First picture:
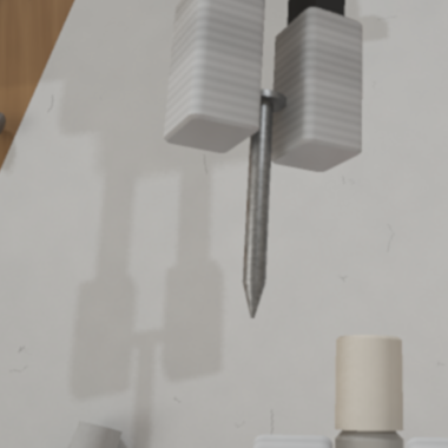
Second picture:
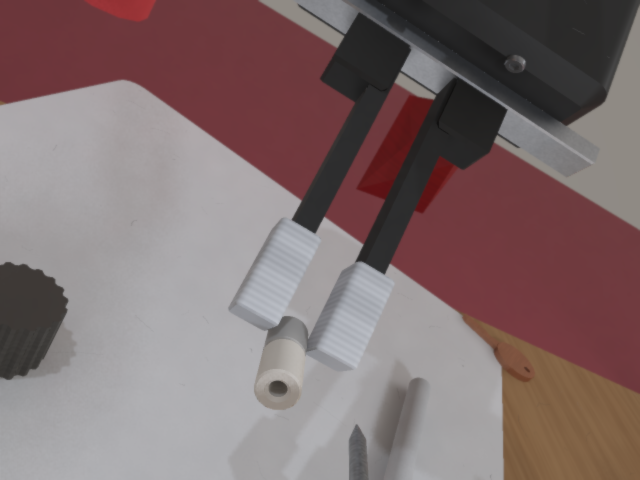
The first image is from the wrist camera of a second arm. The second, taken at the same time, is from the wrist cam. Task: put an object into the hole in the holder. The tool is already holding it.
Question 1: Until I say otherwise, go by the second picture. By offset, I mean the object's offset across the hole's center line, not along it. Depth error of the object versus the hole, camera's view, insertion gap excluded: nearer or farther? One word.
farther
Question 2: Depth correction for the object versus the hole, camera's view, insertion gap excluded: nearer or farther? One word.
nearer
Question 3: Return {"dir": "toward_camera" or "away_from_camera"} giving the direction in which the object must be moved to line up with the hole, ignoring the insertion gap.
{"dir": "toward_camera"}
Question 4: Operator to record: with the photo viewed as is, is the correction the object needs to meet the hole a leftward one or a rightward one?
Leftward
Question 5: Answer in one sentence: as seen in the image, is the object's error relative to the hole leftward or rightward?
Its error is rightward.
